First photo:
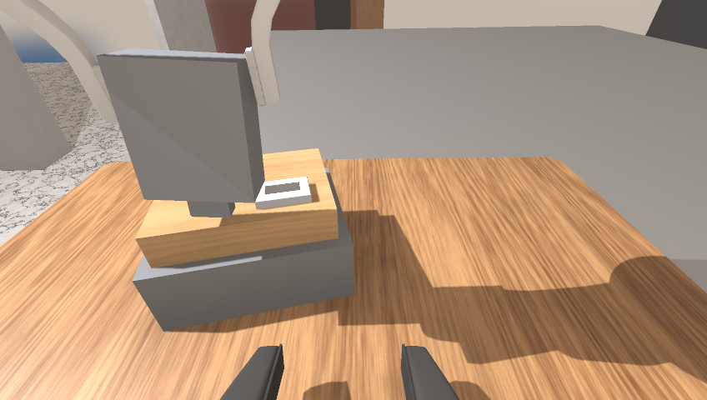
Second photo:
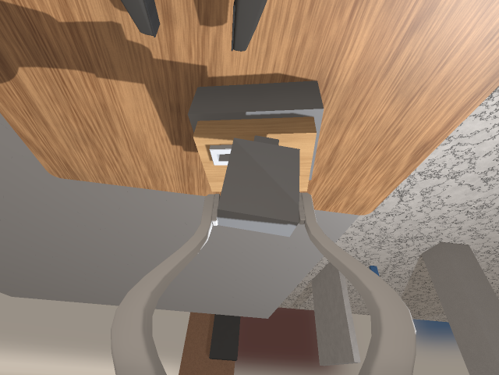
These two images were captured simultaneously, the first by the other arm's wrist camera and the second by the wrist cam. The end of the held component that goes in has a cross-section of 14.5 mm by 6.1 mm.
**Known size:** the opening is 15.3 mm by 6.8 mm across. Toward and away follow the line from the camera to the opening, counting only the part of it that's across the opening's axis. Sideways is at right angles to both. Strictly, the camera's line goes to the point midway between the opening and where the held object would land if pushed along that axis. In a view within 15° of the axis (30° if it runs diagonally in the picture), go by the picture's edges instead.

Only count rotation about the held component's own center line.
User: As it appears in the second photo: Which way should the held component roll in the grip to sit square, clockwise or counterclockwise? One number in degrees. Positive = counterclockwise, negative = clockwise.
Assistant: 8
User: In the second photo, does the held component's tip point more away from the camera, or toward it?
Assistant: away
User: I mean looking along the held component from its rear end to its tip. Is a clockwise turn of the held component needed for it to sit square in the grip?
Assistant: no
